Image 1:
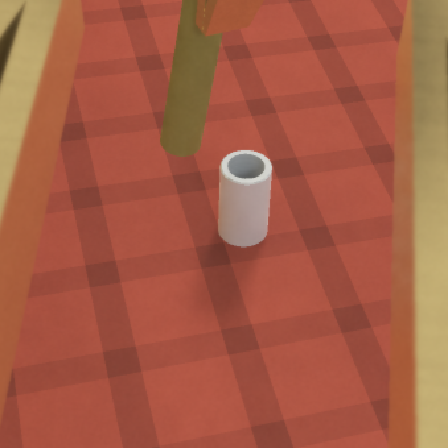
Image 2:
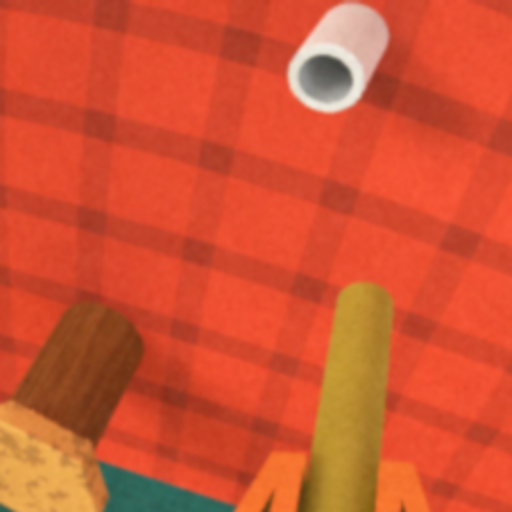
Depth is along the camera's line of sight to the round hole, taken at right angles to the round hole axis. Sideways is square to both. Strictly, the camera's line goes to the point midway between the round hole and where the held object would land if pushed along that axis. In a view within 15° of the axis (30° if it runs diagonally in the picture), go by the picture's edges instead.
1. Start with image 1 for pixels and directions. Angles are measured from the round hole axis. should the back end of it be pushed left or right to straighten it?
left

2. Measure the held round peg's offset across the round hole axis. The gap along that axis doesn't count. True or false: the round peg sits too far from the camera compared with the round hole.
False

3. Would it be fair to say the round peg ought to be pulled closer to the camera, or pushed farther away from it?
pushed

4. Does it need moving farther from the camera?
Yes.

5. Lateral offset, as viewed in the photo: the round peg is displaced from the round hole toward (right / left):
Left

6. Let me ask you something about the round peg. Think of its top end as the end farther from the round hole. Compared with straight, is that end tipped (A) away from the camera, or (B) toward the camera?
B

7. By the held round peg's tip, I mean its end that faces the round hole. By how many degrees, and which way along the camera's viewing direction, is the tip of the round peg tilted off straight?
3.9° away from the camera

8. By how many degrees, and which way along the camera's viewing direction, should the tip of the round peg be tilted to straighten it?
3.9° toward the camera
